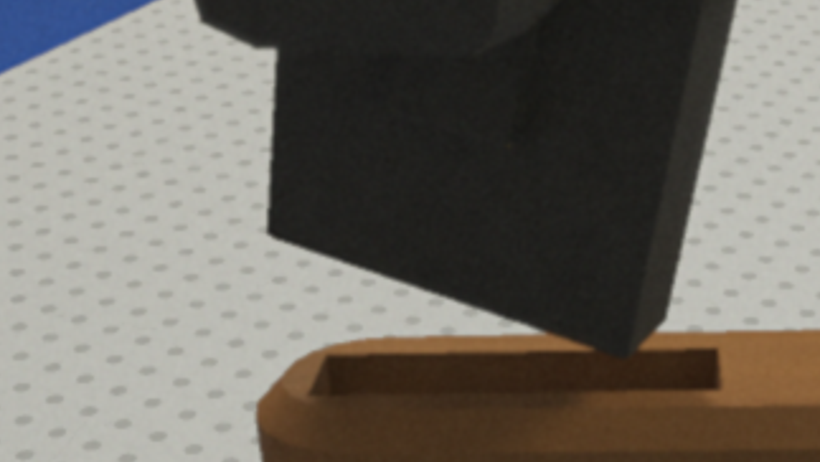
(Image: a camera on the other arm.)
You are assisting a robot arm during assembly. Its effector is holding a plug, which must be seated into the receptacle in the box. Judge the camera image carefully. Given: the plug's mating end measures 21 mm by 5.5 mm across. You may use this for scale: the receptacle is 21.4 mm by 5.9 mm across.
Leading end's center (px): (463, 282)
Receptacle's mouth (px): (516, 371)
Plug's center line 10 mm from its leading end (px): (489, 90)
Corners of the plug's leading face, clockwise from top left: (265, 239), (318, 209), (665, 325), (626, 363)
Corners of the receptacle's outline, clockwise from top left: (325, 354), (718, 347), (722, 390), (307, 395)
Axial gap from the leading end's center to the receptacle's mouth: 4.2 mm
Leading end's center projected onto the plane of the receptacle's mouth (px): (468, 358)
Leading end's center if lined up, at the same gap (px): (513, 294)

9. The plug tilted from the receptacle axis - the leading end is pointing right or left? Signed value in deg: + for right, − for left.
-11

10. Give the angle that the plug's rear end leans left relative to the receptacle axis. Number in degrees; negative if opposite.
-11

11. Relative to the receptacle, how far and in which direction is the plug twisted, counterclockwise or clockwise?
It's twisted 21° clockwise.

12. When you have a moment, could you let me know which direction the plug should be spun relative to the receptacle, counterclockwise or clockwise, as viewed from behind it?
Counterclockwise

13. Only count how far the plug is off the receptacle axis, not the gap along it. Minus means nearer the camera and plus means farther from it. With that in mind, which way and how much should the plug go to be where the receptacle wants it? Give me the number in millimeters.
-2.3 mm

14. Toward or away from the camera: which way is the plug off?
Away from the camera

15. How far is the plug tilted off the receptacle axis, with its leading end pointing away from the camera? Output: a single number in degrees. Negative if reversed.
6

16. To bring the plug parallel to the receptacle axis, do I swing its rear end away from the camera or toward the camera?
Away
